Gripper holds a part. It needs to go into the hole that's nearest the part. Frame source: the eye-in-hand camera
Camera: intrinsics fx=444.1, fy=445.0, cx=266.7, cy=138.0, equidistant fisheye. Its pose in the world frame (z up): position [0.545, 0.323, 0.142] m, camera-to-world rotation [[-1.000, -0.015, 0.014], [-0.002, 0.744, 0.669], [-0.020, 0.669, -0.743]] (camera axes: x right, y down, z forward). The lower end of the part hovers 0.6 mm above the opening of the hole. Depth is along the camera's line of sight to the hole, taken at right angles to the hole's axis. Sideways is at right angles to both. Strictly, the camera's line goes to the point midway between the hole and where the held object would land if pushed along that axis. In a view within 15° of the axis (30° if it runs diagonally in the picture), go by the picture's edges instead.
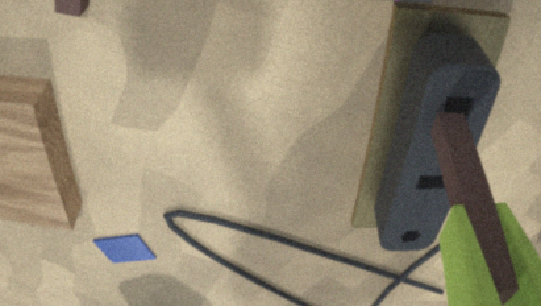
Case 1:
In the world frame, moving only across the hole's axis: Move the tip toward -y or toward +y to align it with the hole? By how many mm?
-y, 5.5 mm
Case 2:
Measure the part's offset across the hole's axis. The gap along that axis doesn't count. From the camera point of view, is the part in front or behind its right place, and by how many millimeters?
Behind, 3.1 mm
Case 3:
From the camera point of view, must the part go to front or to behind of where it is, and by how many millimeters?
To front, 3.1 mm
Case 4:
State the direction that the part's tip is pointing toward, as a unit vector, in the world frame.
[-0.03, -0.05, -1.00]
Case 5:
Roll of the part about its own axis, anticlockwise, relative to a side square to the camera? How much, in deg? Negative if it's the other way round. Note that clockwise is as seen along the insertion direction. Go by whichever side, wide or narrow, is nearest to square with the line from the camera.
-30
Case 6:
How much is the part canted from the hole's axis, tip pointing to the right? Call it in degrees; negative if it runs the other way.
3
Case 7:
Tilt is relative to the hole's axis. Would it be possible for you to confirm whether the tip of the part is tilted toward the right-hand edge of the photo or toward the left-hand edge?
It is tilted toward the right-hand edge.
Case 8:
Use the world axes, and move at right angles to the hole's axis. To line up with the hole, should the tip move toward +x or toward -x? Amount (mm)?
-x, 2.7 mm
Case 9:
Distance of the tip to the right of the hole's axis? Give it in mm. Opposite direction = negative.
-5.3
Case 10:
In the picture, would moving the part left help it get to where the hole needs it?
No
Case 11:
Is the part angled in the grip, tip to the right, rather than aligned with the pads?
Yes
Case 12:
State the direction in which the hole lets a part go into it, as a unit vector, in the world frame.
[0.00, 0.00, -1.00]
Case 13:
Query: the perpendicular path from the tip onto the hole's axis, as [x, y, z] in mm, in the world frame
[-2.7, -5.5, 0.0]
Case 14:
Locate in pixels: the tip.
(446, 123)
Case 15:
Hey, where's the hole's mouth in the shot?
(457, 110)
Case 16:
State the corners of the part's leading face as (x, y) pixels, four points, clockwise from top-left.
(437, 112), (463, 113), (455, 134), (430, 132)
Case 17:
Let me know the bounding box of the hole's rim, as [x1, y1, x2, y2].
[440, 97, 474, 122]
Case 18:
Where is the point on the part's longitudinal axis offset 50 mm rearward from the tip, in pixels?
(482, 245)
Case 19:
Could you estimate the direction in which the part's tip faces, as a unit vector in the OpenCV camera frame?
[0.05, -0.71, 0.71]
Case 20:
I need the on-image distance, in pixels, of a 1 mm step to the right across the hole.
2.8
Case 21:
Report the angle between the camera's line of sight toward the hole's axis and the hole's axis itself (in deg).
44°
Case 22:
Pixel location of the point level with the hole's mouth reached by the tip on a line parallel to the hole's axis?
(446, 122)
